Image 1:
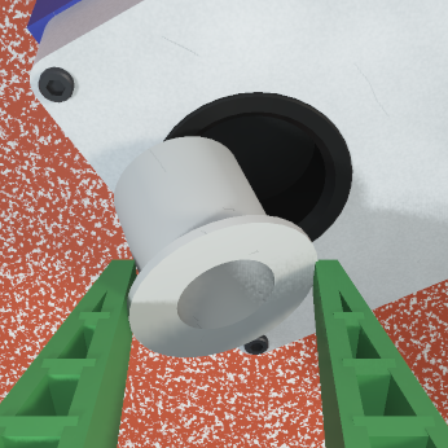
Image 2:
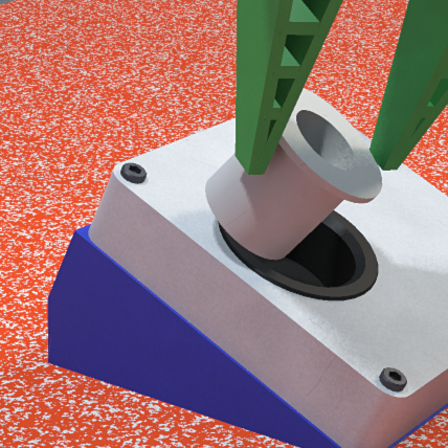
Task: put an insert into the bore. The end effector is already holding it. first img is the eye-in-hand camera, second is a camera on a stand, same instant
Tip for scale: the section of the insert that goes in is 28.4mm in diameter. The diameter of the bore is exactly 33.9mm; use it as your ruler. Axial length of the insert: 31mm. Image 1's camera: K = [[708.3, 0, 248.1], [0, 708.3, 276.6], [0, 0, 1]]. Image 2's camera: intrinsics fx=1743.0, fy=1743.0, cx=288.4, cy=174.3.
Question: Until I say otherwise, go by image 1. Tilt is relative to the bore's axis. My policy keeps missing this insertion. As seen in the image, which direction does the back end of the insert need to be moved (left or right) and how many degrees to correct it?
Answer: Left, 16 degrees

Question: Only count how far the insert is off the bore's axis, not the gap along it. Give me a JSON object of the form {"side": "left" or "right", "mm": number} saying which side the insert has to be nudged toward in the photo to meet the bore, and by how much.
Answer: {"side": "right", "mm": 16.7}

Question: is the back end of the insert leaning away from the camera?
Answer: yes

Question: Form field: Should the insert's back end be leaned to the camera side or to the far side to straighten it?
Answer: The back end should be leaned 10° to the camera side.

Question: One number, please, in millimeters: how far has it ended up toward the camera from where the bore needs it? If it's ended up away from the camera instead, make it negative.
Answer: +4.2 mm
